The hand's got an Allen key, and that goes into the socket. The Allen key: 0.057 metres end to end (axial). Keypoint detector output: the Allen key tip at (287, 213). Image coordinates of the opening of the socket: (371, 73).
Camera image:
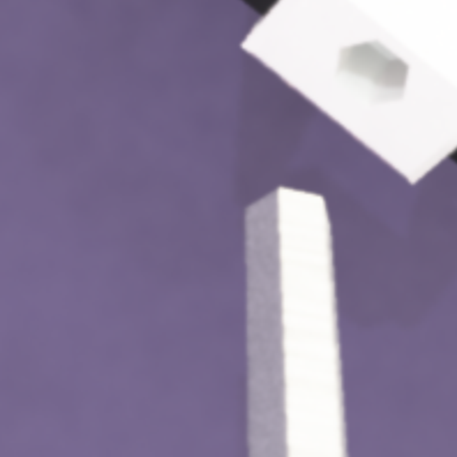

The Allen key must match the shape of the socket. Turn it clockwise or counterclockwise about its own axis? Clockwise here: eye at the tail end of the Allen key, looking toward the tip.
Clockwise
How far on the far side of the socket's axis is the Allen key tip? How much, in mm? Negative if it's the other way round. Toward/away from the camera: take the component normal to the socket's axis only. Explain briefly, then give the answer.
Tip at (287, 213), socket at (371, 73)
Gap along the axis ≈ 25.4 mm
Pushed straight in, it lands at (350, 96)
Its miss has a component of 29.4 px away from the camera
Scale that way ≈ 6.51 px/mm
Offset = 29.4 / 6.51 = 4.5 mm
Answer: 4.5
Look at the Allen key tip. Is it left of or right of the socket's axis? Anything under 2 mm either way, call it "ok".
ok
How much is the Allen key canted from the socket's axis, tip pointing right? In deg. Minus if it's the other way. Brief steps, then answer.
Tip at (287, 213)
30 mm back along its center line: (297, 444)
If it were straight, that would be at (189, 397)
The difference has a component of 118.4 px right
At about 10.53 px/mm, that's 118.4 / 10.53 = 11.2 mm
Its tail end leans asin(11.2 / 30) = 22° that way, so its tip points left
Answer: -22
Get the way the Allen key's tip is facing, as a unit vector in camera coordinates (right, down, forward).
[0.06, -0.71, 0.70]
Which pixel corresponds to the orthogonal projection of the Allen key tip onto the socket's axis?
(310, 190)
